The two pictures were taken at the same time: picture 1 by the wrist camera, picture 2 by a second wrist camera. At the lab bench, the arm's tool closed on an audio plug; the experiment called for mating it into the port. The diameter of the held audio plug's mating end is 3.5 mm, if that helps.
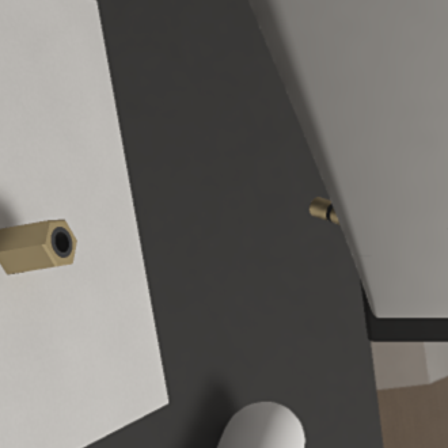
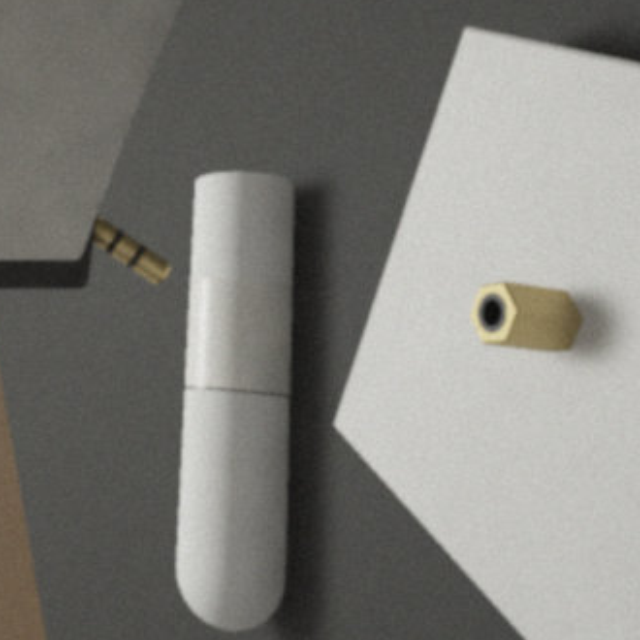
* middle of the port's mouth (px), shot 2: (492, 312)
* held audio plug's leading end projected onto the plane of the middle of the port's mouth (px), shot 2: (483, 318)
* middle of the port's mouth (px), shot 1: (61, 242)

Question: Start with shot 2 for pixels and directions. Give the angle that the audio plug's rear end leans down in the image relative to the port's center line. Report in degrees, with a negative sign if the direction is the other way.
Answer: -26

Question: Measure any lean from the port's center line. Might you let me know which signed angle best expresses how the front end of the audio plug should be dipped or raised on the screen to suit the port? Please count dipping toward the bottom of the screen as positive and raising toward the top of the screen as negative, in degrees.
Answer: -26°
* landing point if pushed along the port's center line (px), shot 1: (68, 248)
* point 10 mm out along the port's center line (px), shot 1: (108, 234)

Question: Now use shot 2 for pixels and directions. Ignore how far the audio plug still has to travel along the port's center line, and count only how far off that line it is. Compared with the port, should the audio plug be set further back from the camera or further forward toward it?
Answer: Further forward

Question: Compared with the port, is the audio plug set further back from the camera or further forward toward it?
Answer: Further back
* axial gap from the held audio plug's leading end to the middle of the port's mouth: 50 mm
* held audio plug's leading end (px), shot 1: (314, 205)
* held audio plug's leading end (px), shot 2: (165, 275)
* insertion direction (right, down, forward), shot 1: [-0.97, 0.15, 0.21]
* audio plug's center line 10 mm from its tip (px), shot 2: (103, 234)
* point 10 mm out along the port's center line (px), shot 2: (431, 304)

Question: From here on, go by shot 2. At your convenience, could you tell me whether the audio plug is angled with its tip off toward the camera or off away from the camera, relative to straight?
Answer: Toward
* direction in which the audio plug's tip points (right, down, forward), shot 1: [-0.83, -0.27, 0.49]

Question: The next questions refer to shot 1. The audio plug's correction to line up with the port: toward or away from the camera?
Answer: Toward

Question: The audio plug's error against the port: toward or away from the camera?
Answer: Away
